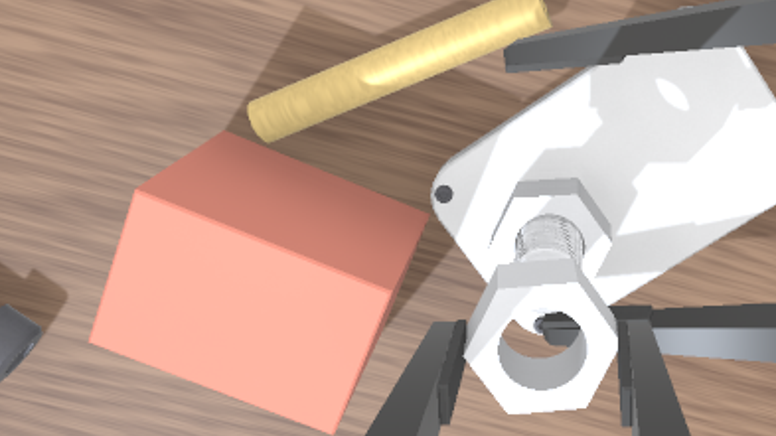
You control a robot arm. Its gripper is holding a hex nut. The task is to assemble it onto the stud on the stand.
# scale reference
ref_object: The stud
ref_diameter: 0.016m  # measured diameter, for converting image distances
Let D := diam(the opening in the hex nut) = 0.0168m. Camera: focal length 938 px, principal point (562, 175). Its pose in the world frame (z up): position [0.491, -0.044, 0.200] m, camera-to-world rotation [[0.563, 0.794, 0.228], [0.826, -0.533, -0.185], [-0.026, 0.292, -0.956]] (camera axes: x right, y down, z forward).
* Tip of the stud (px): (545, 282)
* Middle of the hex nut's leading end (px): (540, 320)
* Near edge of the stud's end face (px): (549, 251)
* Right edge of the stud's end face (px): (579, 285)
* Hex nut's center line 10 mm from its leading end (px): (541, 341)
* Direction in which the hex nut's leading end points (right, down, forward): [-0.06, -0.26, 0.96]
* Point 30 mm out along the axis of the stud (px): (538, 346)
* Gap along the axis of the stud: 15.7 mm
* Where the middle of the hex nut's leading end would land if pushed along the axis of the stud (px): (543, 288)

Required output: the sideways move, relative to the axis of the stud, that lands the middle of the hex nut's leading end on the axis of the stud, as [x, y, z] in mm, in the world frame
[-0.9, 1.2, 0.0]

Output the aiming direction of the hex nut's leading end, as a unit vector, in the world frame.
[-0.02, -0.09, -1.00]

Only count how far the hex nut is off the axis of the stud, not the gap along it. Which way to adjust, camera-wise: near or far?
Near.

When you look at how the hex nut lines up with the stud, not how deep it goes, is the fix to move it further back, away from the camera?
No

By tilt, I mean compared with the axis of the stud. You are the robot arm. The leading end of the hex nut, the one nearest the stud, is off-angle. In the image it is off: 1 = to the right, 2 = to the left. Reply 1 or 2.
2

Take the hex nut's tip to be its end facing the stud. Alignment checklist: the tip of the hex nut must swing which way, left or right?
right
